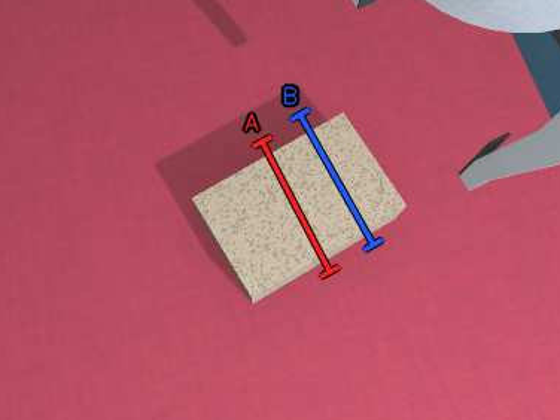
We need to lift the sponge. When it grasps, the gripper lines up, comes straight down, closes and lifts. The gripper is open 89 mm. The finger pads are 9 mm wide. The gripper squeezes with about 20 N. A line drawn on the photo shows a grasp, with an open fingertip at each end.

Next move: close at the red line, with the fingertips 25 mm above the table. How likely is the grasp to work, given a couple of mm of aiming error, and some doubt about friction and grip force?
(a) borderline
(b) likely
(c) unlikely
b
